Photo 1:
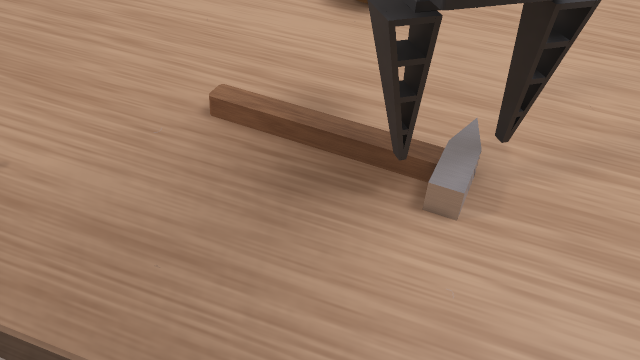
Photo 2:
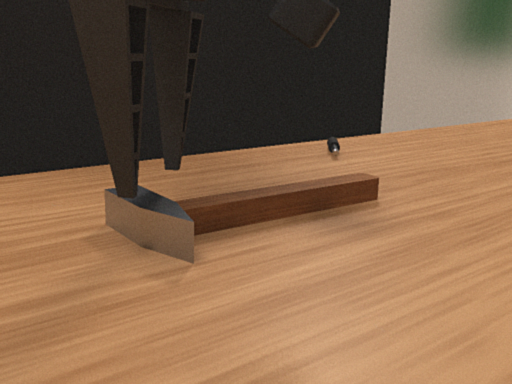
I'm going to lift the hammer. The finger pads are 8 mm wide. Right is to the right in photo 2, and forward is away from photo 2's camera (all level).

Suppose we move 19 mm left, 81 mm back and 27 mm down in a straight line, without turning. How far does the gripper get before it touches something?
About 28 mm
